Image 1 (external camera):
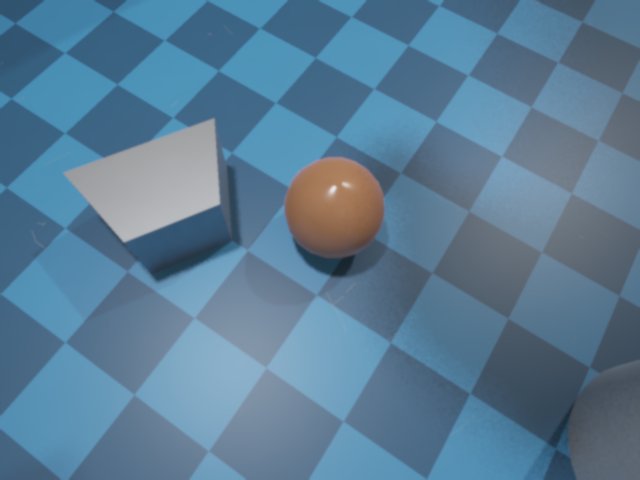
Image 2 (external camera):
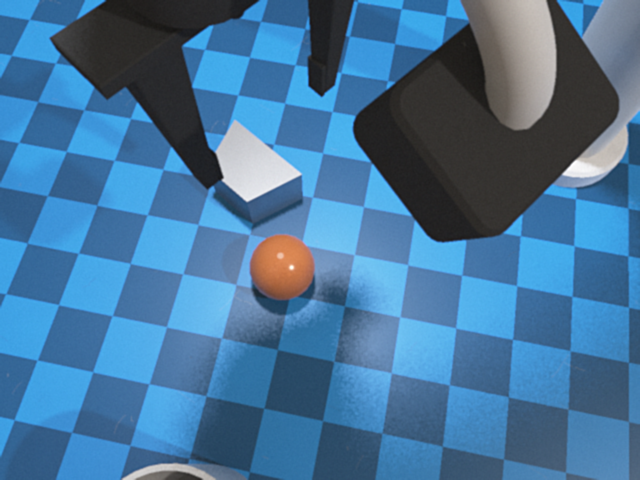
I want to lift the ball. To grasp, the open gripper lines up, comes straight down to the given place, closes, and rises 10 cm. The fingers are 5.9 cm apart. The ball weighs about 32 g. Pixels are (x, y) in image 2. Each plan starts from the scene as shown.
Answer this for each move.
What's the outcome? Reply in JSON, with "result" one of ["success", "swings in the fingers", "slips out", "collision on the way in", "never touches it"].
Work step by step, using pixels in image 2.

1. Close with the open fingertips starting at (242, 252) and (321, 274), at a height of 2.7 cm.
Way in: clear.
The fingers overlap it by 2.0 cm from their tips.
Width at the pads: 4.5 cm
Once gripped, the pads press on it about 10° from head-on.
Weight: about 32 g
Center of mass: (282, 267), 0.2 cm horizontally from the middle of where it's gripped
The pads can hold that.
Answer: {"result": "success"}

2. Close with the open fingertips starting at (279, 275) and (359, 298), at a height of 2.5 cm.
Way in: a finger hits the ball at (278, 260).
Answer: {"result": "collision on the way in"}

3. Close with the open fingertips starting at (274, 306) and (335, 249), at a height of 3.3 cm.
Way in: clear.
The fingers overlap it by 0.8 cm from their tips.
They meet a corner or a slope.
That's too steep for friction to hold.
Answer: {"result": "slips out"}

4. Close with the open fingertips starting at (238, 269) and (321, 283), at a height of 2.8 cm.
Way in: clear.
The fingers overlap it by 1.8 cm from their tips.
Width at the pads: 4.3 cm
Once gripped, the pads press on it about 15° from head-on.
Weight: about 32 g
Center of mass: (282, 267), 0.9 cm horizontally from the middle of where it's gripped
The pads can hold that.
Answer: {"result": "success"}
